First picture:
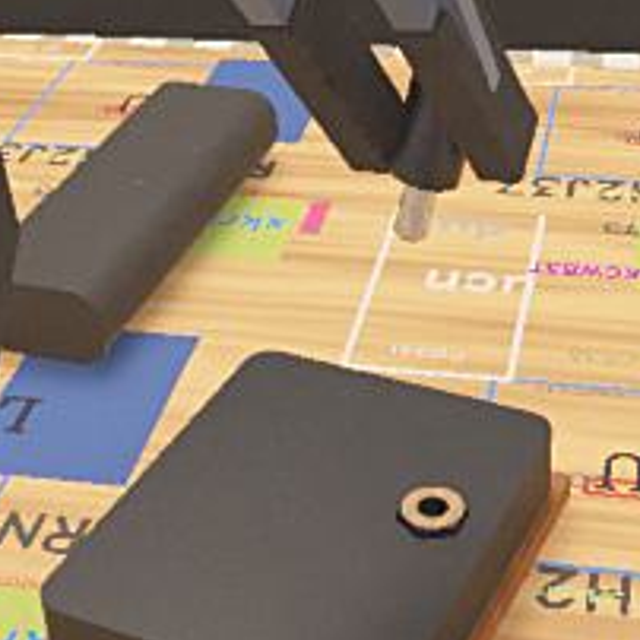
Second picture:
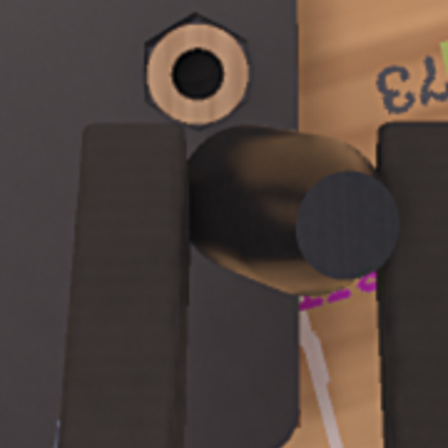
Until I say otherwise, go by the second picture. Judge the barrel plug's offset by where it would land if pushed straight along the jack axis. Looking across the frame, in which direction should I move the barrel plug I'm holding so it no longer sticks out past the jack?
To the right.
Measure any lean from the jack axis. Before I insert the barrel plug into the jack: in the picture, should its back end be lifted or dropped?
Dropped
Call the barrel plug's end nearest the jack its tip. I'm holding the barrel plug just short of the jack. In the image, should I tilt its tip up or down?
Up
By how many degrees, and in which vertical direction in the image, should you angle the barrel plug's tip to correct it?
8° up
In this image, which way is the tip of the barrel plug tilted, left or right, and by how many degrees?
Left, 12 degrees
